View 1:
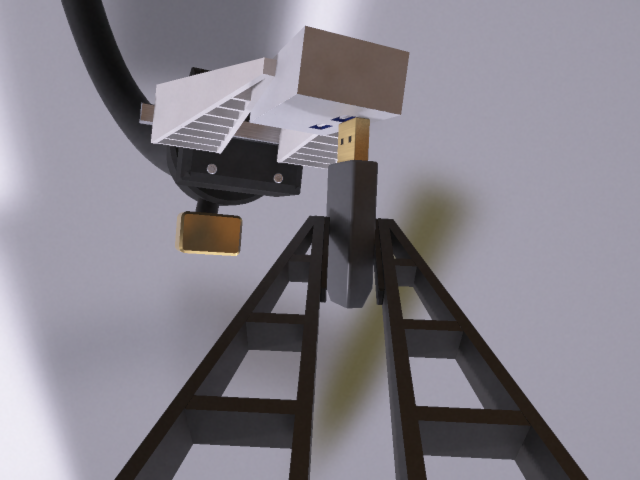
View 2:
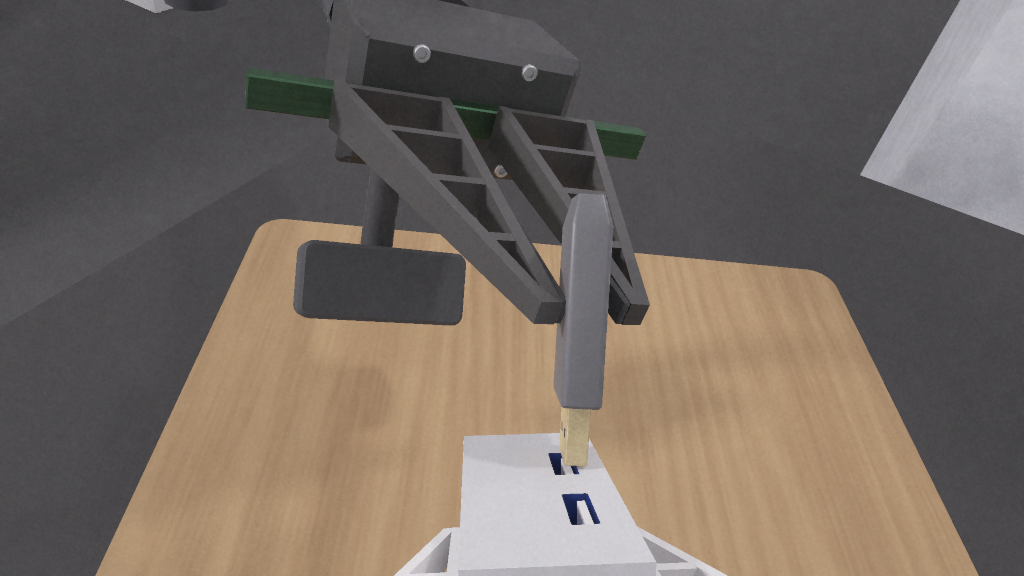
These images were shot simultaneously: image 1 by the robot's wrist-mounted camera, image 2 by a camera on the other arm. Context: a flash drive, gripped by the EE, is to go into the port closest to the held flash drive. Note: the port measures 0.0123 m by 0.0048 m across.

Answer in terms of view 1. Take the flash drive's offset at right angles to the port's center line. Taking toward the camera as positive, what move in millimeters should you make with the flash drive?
-0.9 mm

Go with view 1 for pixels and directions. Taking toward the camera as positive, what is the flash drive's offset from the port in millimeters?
0.9 mm

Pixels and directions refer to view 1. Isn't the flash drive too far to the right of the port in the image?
Yes

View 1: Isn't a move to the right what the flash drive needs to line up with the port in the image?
No

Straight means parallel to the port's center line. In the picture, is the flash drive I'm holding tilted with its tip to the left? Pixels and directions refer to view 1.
Yes

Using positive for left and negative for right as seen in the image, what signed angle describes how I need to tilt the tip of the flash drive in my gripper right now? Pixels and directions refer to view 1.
-5°
